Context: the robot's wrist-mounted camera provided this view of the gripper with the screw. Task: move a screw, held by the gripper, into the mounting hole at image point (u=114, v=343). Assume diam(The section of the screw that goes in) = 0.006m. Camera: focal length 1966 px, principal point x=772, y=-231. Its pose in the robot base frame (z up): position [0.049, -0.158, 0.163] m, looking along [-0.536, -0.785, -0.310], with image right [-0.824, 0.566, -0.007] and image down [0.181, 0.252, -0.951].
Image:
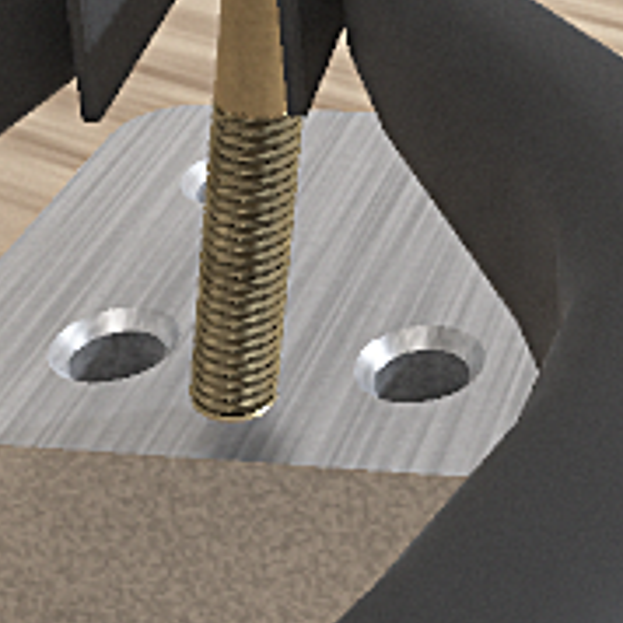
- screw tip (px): x=233, y=397
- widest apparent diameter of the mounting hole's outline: 100 px
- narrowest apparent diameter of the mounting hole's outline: 51 px
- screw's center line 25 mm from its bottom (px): x=261, y=74
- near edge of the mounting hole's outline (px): x=116, y=370
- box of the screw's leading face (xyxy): [189, 372, 276, 424]
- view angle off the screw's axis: 53°
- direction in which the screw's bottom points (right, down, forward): [-0.16, 0.94, 0.31]
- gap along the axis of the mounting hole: 2.0 mm
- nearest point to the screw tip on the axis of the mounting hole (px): x=111, y=320
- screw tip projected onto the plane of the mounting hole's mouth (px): x=235, y=422

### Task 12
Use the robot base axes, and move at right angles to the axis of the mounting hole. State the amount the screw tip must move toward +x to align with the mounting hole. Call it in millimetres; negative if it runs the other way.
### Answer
+4.1

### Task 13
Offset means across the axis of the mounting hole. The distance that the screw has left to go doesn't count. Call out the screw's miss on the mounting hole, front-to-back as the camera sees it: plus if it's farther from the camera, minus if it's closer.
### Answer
-12.6 mm

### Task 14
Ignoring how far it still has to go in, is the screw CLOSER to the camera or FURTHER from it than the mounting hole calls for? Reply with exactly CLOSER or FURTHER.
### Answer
CLOSER

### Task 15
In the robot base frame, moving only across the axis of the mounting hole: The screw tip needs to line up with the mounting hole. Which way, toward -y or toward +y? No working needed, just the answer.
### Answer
-y

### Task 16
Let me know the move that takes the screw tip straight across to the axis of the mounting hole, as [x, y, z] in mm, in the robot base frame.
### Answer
[4.1, -14.1, 0.0]

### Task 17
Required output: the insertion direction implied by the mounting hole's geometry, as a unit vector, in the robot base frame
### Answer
[0.00, 0.00, -1.00]

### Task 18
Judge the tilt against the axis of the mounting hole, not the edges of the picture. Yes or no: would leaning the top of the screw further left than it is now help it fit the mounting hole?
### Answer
yes

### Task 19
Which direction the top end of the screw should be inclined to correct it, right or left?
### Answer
It should be inclined to the left.

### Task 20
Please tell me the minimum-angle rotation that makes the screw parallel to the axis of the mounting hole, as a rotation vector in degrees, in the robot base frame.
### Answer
[5, 8, 0]
